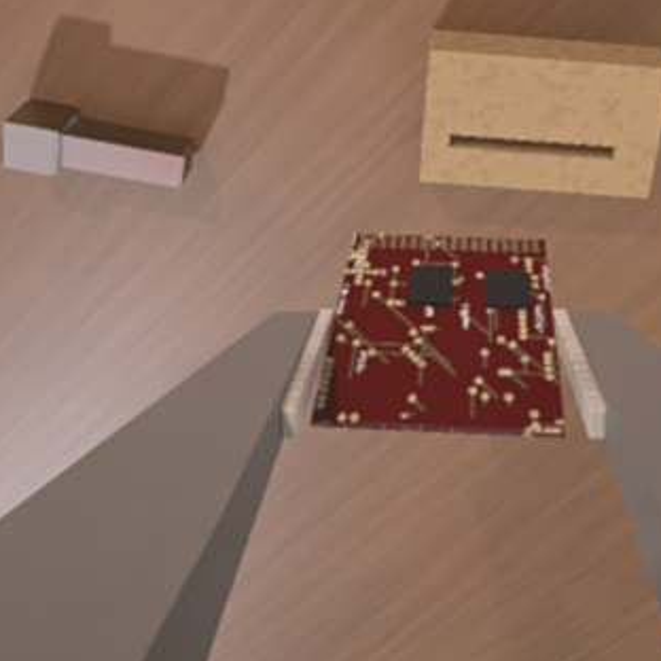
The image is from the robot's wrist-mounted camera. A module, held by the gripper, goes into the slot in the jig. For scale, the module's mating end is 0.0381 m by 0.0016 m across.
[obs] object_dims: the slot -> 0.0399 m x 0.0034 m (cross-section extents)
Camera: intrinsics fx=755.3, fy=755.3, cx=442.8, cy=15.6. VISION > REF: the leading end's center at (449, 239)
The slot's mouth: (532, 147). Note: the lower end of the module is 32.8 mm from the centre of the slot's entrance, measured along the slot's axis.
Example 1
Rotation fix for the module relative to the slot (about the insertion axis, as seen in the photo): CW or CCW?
CW
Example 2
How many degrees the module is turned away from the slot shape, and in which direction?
5° counterclockwise
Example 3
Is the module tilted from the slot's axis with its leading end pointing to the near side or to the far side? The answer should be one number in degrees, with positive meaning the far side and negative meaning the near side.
-2
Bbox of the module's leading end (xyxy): [354, 232, 544, 245]
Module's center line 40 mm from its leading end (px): (437, 415)
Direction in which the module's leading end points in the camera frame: [0.05, -0.40, 0.92]
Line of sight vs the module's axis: 40°
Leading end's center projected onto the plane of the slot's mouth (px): (448, 152)
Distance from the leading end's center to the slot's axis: 20 mm
